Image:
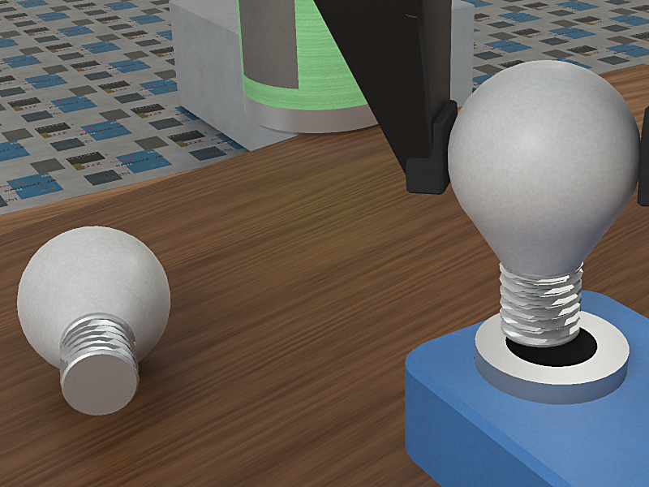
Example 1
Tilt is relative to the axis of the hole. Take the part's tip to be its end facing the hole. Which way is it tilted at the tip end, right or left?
right
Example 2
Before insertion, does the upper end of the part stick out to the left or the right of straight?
left
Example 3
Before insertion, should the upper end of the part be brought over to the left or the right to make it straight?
right
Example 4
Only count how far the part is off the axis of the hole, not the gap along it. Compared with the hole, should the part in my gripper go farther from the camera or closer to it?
It should go closer to the camera.
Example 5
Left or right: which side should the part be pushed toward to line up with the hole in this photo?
right
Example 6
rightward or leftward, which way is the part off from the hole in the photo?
leftward
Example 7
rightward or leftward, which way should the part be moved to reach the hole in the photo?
rightward
